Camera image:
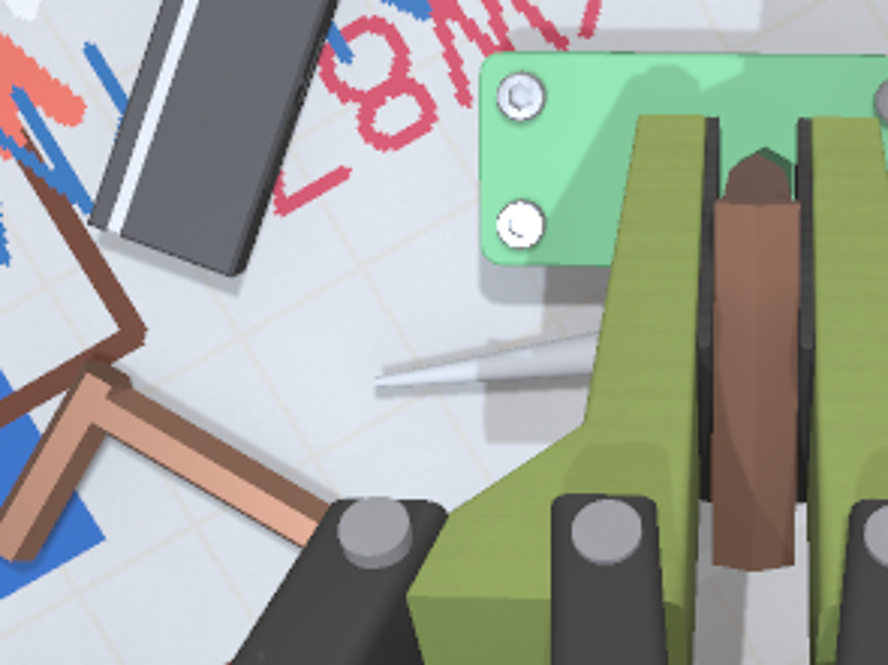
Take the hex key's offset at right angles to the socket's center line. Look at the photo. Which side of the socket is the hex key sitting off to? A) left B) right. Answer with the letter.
A
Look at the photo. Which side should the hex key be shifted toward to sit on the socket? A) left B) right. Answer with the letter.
B
